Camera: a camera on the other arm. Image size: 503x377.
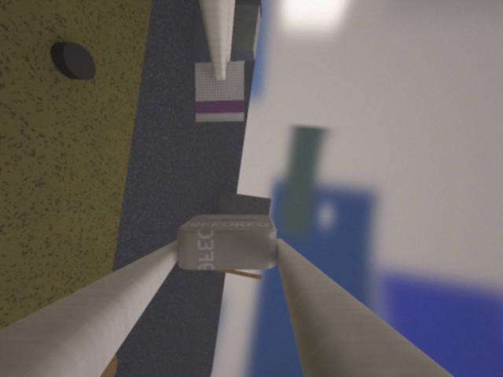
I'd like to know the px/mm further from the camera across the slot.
0.5

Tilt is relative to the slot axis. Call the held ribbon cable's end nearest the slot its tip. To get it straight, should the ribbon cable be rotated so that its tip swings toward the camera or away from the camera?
Away from the camera

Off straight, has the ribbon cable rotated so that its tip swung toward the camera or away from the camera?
Toward the camera

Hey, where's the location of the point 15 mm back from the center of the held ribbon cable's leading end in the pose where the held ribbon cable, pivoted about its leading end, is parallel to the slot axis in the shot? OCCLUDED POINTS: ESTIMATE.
(219, 90)

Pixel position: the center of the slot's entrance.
(231, 219)

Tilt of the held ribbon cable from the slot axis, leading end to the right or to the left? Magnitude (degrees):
Left, 0.2°

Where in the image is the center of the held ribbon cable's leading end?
(219, 121)

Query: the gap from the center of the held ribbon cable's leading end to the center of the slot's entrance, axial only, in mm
48.7 mm

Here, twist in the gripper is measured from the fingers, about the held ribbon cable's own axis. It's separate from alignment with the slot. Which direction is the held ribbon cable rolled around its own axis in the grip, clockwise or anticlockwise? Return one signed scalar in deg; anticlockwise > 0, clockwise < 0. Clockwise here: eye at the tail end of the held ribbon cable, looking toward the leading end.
0.7

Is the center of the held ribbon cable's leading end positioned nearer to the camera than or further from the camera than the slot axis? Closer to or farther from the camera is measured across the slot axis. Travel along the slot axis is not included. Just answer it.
Further

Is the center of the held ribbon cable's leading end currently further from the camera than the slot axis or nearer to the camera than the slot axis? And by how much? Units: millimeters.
Further, 5.3 mm

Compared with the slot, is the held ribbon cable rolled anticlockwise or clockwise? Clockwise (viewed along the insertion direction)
Clockwise

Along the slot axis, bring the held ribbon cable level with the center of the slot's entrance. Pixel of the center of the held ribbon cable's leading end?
(221, 217)

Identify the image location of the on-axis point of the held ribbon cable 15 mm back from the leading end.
(219, 90)
